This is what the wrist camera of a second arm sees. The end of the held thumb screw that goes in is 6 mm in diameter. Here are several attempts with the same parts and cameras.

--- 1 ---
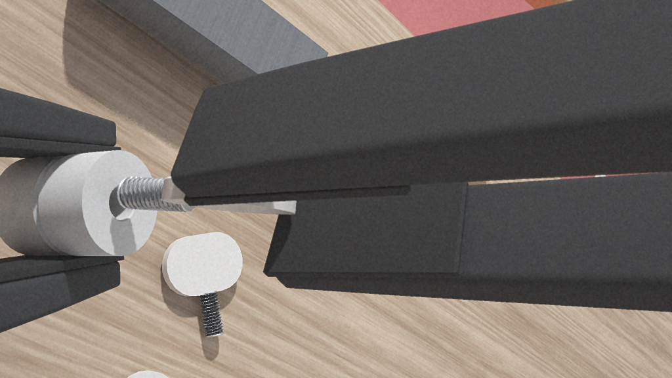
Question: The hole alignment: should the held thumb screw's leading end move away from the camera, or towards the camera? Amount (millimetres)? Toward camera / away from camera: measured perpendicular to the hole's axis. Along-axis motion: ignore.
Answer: away, 1.9 mm
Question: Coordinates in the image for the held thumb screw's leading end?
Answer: (127, 192)
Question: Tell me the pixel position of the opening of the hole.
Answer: (122, 202)
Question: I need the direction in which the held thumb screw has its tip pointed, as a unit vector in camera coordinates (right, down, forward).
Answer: [-0.93, -0.03, 0.37]

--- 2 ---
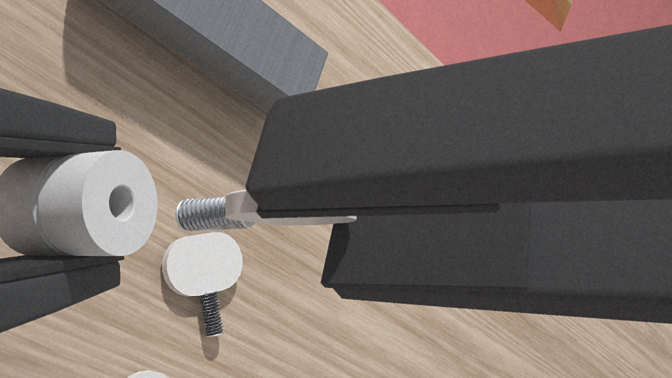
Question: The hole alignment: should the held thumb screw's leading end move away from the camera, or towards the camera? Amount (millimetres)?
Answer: towards, 2.0 mm
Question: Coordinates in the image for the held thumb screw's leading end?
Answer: (184, 215)
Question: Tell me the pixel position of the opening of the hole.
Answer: (122, 202)
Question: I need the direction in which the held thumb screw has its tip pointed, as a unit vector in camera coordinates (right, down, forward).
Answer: [-0.92, 0.07, 0.39]

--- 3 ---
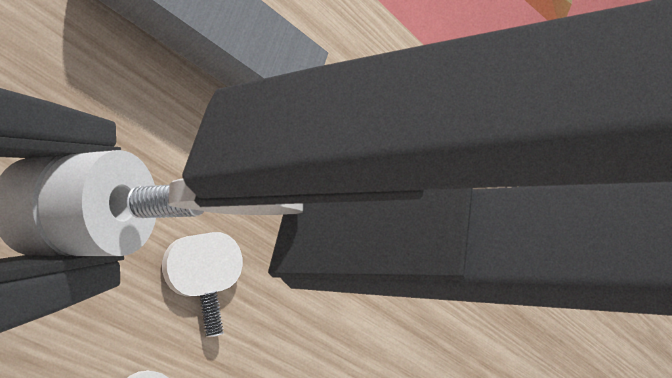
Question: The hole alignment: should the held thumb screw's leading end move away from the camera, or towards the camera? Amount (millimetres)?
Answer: 0.0 mm
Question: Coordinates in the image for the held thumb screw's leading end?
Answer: (137, 202)
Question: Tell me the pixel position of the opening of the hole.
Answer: (122, 202)
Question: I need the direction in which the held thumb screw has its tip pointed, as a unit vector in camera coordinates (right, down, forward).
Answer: [-0.91, 0.04, 0.41]
